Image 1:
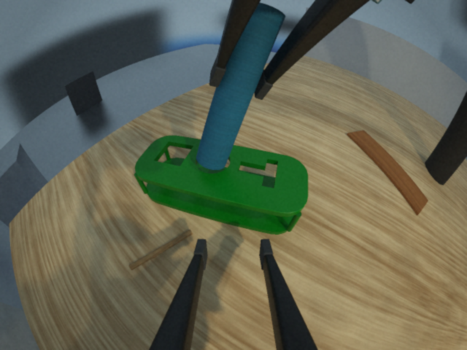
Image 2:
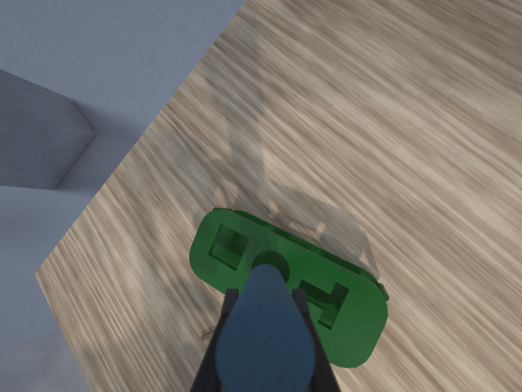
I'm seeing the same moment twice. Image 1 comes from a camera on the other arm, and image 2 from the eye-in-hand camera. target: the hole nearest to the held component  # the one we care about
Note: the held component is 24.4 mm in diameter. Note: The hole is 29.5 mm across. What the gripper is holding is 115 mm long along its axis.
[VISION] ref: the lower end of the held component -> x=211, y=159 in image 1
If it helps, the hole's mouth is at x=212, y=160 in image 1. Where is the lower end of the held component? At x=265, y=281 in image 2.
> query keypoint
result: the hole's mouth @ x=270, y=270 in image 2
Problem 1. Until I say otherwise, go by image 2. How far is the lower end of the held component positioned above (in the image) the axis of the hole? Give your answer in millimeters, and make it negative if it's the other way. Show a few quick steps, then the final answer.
Tip at x=265, y=281, hole at x=270, y=270
Gap along the axis ≈ 6.9 mm
Pushed straight in, it lands at x=268, y=279
Its miss has a component of 8.8 px down in the image
Scale that way ≈ 1.39 px/mm
Offset = 8.8 / 1.39 = 6.3 mm
=> -6.3
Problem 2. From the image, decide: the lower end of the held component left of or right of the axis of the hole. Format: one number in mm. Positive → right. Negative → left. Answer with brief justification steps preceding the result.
Tip at x=265, y=281, hole at x=270, y=270
Gap along the axis ≈ 6.9 mm
Pushed straight in, it lands at x=268, y=279
Its miss has a component of 1.7 px left
Scale that way ≈ 1.29 px/mm
Offset = 1.7 / 1.29 = 1.3 mm
=> -1.3
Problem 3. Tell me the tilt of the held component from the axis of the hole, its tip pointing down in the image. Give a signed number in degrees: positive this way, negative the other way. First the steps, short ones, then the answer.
Tip at x=265, y=281
50 mm back along its center line: x=265, y=296
If it were straight, that would be at x=233, y=305
The difference has a component of 10.7 px up in the image
At about 2.01 px/mm, that's 10.7 / 2.01 = 5.3 mm
Its back end leans asin(5.3 / 50) = 6° that way, so its tip points down in the image
=> 6
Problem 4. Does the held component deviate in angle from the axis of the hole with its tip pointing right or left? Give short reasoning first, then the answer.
Tip at x=265, y=281
50 mm back along its center line: x=265, y=296
If it were straight, that would be at x=233, y=305
The difference has a component of 29.6 px right
At about 1.81 px/mm, that's 29.6 / 1.81 = 16.4 mm
Its back end leans asin(16.4 / 50) = 19° that way, so its tip points left
=> Left
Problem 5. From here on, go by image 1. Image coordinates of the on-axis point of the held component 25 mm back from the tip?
x=220, y=132
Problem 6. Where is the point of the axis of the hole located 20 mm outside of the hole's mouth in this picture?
x=211, y=141
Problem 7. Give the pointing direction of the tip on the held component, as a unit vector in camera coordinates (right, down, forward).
[-0.32, 0.74, 0.59]
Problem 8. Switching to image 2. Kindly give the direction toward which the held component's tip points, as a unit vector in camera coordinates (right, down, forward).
[0.00, 0.18, 0.98]
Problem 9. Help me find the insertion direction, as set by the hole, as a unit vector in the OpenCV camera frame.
[0.33, 0.07, 0.94]
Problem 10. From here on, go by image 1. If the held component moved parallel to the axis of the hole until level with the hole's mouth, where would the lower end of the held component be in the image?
x=211, y=166
